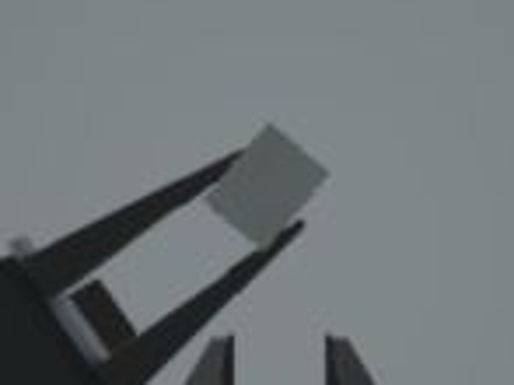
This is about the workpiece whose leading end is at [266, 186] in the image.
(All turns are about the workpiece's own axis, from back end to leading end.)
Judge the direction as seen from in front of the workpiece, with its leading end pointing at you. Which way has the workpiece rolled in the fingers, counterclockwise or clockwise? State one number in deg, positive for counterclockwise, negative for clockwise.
15
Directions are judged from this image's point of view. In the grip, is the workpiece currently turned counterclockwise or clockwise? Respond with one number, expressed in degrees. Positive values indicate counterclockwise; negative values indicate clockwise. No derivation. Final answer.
15
